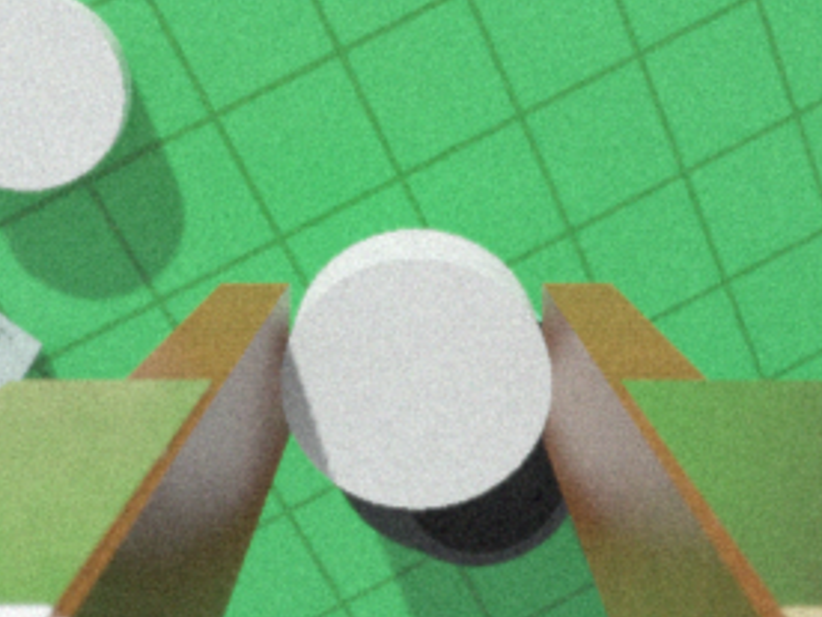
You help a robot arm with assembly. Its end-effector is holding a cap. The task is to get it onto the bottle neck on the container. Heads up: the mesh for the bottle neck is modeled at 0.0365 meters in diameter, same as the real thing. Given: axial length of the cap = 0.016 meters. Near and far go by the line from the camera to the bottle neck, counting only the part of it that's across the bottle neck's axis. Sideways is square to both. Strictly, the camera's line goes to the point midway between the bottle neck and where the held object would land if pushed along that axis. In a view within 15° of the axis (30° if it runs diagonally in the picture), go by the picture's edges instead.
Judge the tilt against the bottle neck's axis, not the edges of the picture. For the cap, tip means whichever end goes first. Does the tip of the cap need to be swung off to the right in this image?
No.

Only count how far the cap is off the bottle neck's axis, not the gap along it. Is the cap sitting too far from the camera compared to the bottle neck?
No
